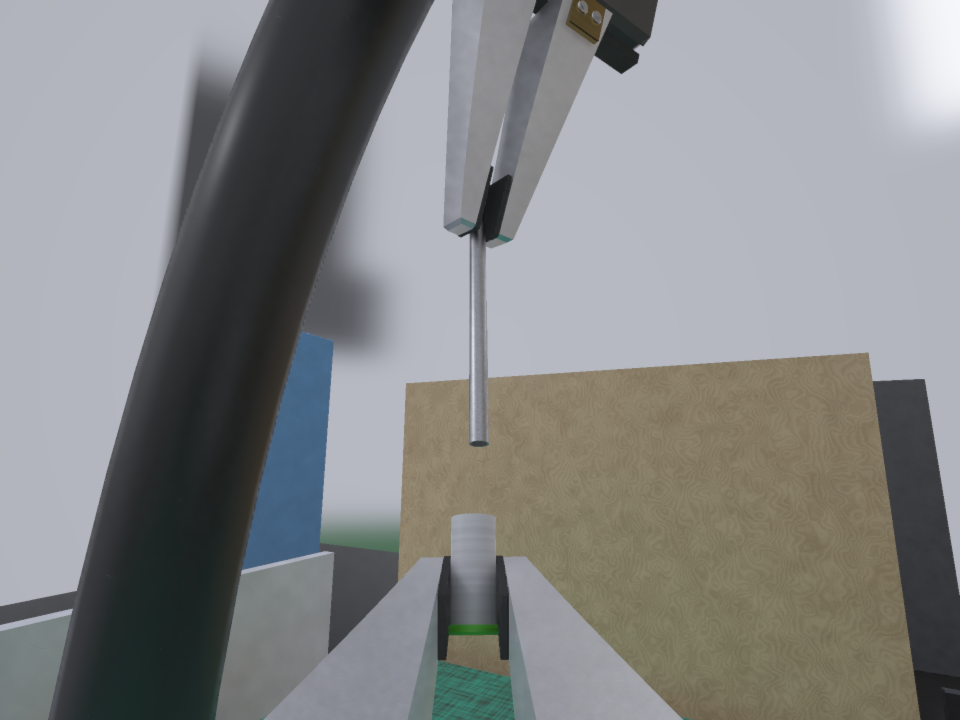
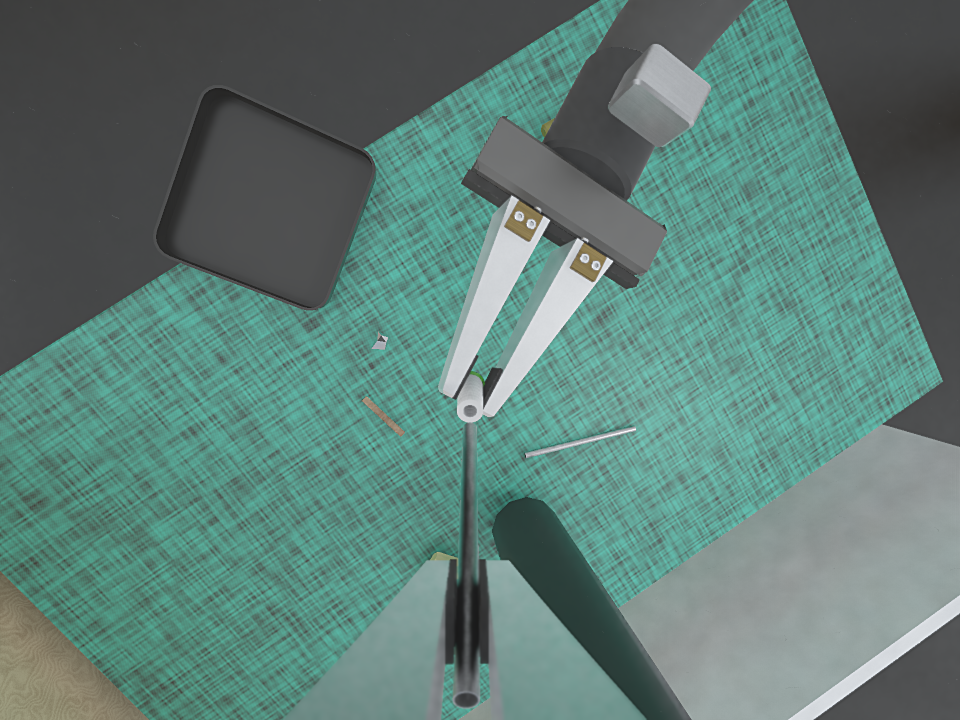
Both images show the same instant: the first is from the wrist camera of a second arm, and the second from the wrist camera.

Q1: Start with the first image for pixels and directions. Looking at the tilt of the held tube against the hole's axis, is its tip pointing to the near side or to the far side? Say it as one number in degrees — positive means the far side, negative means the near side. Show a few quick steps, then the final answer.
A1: Tip at (479, 443)
50 mm back along its center line: (478, 322)
If it were straight, that would be at (478, 322)
The difference has a component of 0.0 px to the far side
At about 1.37 px/mm, that's 0.0 / 1.37 = 0.0 mm
Its tail end leans asin(0.0 / 50) = 0° that way
Final answer: 0
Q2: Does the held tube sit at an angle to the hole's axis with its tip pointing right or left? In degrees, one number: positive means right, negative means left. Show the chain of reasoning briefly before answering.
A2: Tip at (479, 443)
50 mm back along its center line: (478, 322)
If it were straight, that would be at (478, 322)
The difference has a component of 0.0 px left
At about 2.53 px/mm, that's 0.0 / 2.53 = 0.0 mm
Its tail end leans asin(0.0 / 50) = 0° that way
Final answer: 0
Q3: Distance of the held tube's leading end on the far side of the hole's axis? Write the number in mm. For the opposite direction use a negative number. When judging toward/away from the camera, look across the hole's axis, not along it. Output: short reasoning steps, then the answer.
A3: The first image: tip at (479, 443), hole at (473, 517)
The second image: tip at (469, 428), hole at (470, 411)
Let g be the gap along the axis, d the offset away from the first image's camera, and s the offset to the right in the first image
s ≈ 2.0 mm
In the first image it looks 24.4 mm out along the axis: 0.98 g - 0.18 d = 24.4
In the second image it looks 8.5 mm out along the axis: 0.5 g + 0.75 d - 0.44 s = 8.5
Solving: g = 24.2 mm, d = -3.6 mm
Final answer: -3.6
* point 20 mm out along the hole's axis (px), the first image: (473, 458)
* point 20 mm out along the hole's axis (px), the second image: (469, 430)
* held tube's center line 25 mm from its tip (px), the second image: (469, 457)
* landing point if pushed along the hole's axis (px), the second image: (470, 404)
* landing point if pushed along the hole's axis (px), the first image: (479, 515)
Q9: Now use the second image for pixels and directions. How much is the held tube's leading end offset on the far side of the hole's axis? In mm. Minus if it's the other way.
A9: -4.2
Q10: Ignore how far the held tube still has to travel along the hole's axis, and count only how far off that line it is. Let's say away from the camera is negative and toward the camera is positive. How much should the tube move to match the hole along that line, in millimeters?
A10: -4.2 mm
